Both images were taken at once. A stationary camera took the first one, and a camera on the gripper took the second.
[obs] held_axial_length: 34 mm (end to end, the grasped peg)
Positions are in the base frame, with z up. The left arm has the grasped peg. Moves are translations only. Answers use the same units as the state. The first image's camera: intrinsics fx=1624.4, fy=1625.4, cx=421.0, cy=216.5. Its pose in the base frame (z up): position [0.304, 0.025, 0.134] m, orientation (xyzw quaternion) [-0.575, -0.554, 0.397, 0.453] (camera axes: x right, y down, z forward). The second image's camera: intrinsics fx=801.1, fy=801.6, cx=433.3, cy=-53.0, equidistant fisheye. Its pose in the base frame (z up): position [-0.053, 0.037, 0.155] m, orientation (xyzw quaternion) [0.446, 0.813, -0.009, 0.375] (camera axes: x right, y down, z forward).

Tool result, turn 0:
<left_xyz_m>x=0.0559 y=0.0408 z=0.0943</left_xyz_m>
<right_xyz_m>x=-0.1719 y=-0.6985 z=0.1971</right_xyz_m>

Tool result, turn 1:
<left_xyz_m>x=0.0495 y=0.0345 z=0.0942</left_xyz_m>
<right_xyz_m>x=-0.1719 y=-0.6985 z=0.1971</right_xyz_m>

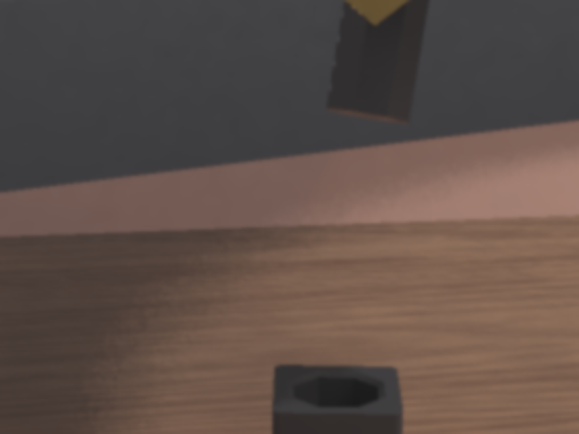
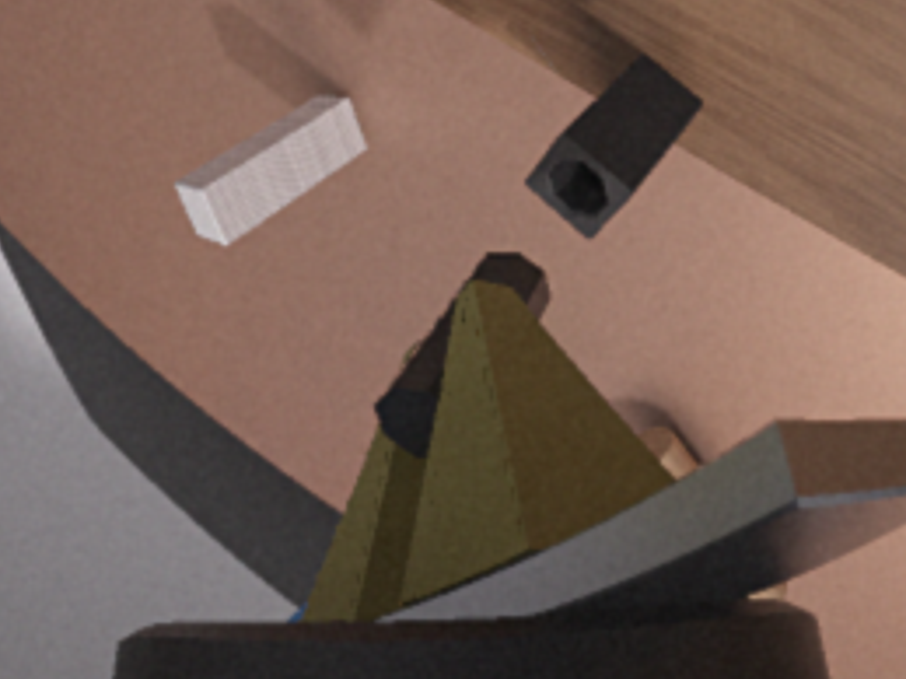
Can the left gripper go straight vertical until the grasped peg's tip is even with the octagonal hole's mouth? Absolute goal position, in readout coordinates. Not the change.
x=0.0495 y=0.0345 z=0.0543
